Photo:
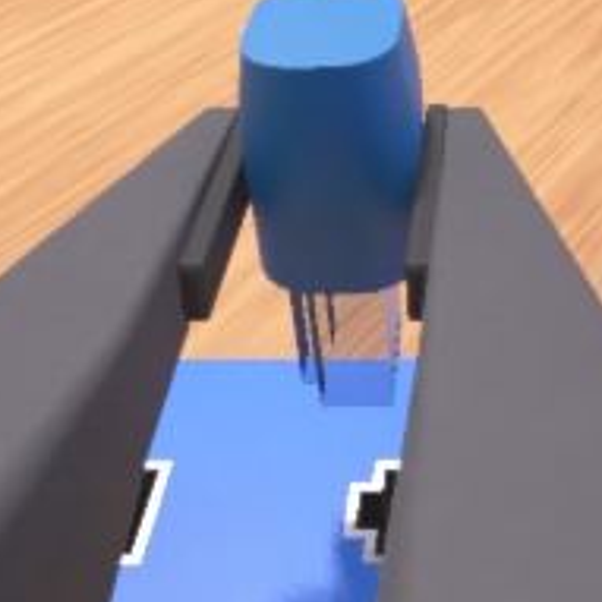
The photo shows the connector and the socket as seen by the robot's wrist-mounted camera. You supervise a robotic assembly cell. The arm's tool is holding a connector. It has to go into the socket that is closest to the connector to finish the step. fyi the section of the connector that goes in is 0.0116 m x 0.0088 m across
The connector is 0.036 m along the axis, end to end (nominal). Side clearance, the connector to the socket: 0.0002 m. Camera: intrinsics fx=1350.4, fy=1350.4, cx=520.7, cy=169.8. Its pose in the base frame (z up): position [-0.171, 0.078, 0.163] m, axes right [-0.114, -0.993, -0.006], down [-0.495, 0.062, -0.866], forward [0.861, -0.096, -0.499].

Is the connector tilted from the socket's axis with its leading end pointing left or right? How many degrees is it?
right, 1°
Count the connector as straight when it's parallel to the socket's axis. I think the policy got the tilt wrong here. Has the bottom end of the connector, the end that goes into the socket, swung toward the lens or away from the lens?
away
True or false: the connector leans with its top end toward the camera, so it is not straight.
True
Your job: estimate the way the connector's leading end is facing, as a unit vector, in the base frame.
[0.04, -0.03, -1.00]
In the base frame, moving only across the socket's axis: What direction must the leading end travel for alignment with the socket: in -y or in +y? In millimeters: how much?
-y, 4.0 mm
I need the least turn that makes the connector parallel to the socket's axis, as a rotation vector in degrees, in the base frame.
[1, 2, 0]
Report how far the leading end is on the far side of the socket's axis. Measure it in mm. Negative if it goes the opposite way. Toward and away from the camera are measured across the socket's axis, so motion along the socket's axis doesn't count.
4.9
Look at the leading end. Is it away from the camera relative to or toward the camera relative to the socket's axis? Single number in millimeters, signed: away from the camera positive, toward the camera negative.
4.9
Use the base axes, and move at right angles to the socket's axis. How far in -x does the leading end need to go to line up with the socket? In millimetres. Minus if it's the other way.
4.9
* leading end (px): (363, 367)
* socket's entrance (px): (415, 510)
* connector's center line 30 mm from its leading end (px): (331, 90)
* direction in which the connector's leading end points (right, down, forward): [0.03, 0.85, 0.53]
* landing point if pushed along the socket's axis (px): (372, 478)
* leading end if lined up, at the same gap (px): (408, 396)
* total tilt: 3°
